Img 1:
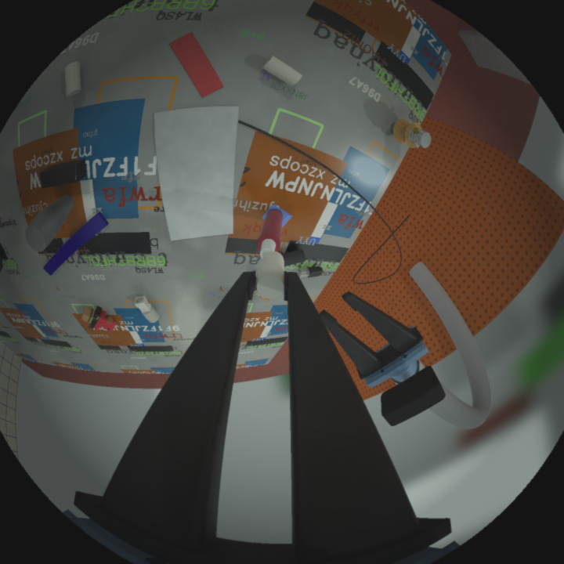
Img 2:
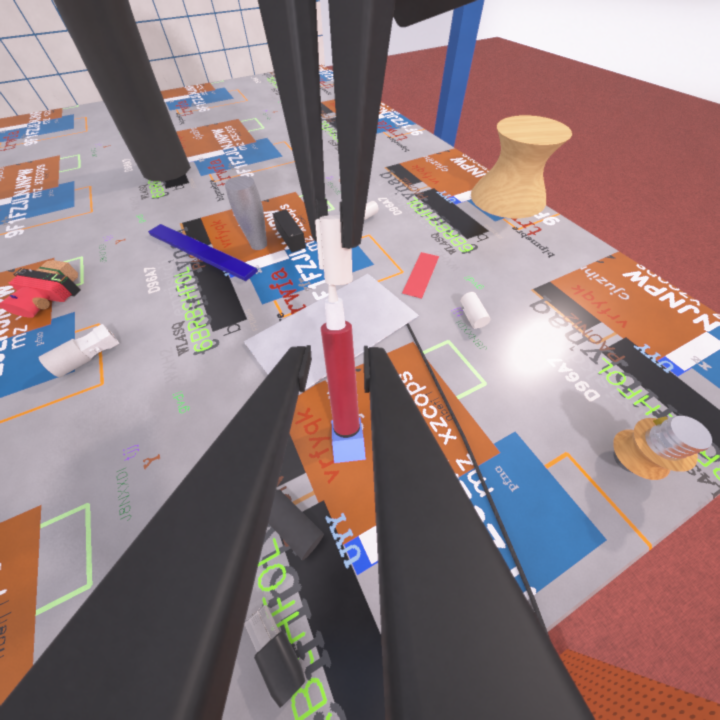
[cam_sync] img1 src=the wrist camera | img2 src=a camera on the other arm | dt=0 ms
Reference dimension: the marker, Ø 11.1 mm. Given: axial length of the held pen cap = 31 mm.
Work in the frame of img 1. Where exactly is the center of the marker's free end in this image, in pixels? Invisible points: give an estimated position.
(265,261)

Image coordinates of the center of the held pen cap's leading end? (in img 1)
(272,260)

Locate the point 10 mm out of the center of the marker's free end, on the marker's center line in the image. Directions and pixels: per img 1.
(263,268)

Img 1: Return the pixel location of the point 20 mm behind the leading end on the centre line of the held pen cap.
(271,276)

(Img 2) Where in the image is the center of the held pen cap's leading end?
(338,281)

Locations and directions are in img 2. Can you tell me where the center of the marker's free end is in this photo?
(331,282)

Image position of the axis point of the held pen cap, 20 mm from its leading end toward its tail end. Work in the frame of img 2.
(336,241)

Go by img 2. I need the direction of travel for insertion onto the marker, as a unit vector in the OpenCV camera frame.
[0.06, 0.84, 0.53]

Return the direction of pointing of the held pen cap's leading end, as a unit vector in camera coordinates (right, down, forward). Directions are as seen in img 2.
[0.02, 0.85, 0.53]

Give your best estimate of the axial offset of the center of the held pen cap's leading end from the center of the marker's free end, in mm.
1.4

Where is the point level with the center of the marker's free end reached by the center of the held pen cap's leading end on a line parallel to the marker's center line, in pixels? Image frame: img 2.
(339,283)

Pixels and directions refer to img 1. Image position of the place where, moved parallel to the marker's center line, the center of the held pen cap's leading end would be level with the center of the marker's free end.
(272,259)

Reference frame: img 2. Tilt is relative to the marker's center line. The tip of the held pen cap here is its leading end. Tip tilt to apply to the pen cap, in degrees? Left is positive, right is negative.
-2°

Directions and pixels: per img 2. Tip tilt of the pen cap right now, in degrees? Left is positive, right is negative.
+2°

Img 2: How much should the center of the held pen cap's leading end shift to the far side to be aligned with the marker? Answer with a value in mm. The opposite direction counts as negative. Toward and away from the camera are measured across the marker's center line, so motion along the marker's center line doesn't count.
3.3

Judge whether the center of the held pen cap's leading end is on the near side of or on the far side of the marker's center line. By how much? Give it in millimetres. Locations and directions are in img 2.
3.3 mm to the near side
